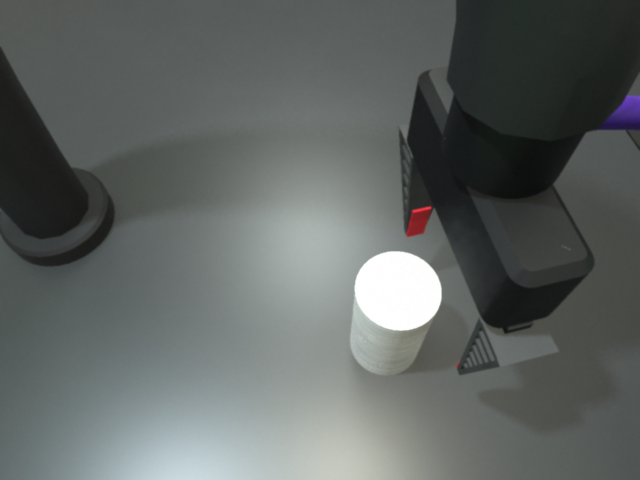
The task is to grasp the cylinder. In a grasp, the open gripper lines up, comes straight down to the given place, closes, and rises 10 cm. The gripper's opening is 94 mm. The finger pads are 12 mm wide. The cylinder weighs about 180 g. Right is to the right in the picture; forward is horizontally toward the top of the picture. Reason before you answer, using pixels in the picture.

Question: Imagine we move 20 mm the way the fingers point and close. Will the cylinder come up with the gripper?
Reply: Open fingertips: [411, 249] and [458, 373]
Their height above the table: 50 mm
Way in: clear.
The fingers overlap it by 44 mm from their tips.
They meet a corner or a slope.
That's too steep for friction to hold.
Answer: No
